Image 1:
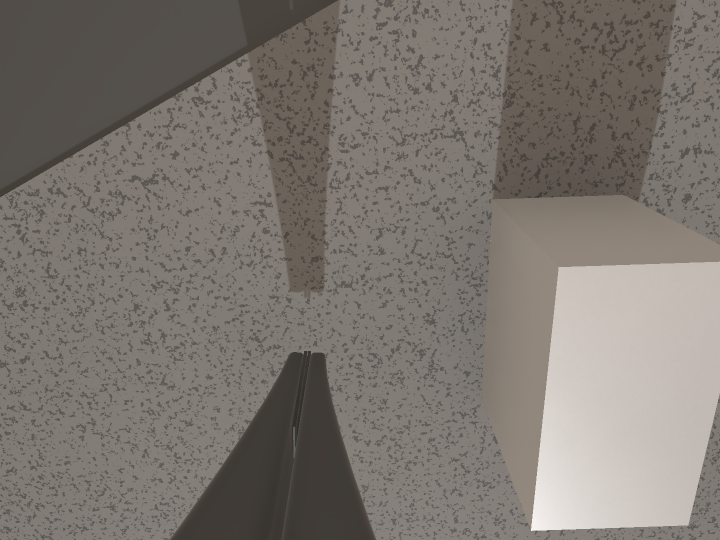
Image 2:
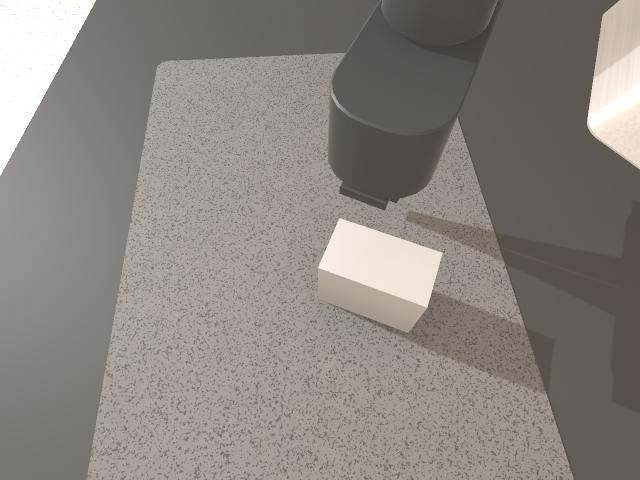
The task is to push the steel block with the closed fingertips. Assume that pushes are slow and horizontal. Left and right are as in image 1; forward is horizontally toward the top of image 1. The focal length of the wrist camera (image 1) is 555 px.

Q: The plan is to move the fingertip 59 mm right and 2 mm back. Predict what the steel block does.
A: It slides, and turns counterclockwise by about 20° (seen from above).

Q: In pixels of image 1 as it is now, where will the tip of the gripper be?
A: [538, 388]

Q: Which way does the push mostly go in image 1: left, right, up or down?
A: right
